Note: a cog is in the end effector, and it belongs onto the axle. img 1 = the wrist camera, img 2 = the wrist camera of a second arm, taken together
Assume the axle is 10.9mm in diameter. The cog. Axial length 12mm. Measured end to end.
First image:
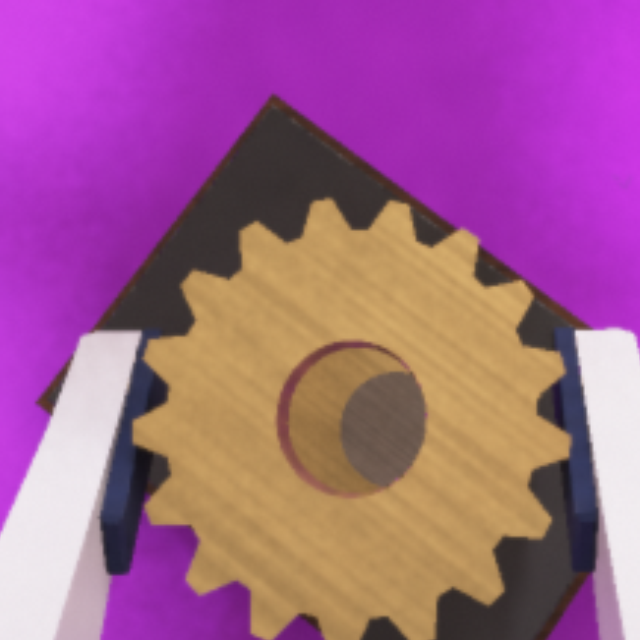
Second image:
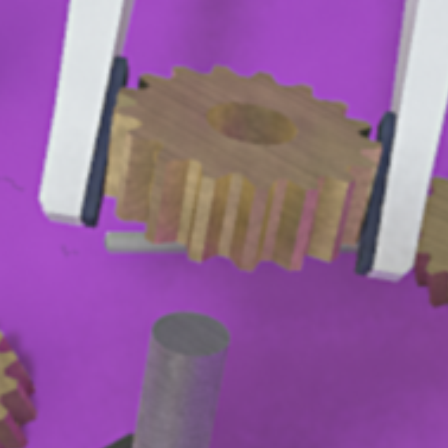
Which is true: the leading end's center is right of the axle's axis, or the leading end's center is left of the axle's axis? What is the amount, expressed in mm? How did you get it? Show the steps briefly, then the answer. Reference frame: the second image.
Leading end at (237, 200), axle at (191, 333)
Gap along the axis ≈ 22.8 mm
Pushed straight on, it lands at (210, 340)
Its miss has a component of 20.6 px right
Scale that way ≈ 7.25 px/mm
Offset = 20.6 / 7.25 = 2.8 mm
Answer: Right, 2.8 mm
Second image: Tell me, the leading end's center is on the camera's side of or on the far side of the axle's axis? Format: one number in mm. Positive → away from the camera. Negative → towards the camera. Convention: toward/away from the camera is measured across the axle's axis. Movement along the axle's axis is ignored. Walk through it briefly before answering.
Leading end at (237, 200), axle at (191, 333)
Gap along the axis ≈ 22.8 mm
Pushed straight on, it lands at (210, 340)
Its miss has a component of 4.1 px towards the camera
Scale that way ≈ 4.04 px/mm
Offset = 4.1 / 4.04 = 1.0 mm
Answer: -1.0
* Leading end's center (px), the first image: (357, 419)
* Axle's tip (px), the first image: (395, 429)
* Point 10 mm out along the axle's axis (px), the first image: (393, 430)
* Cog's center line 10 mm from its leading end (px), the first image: (352, 418)
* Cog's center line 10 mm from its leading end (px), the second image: (249, 134)
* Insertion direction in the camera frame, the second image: [-0.26, 0.85, 0.46]
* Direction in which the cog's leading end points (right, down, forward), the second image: [-0.26, 0.84, 0.47]
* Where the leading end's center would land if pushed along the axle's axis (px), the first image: (366, 418)
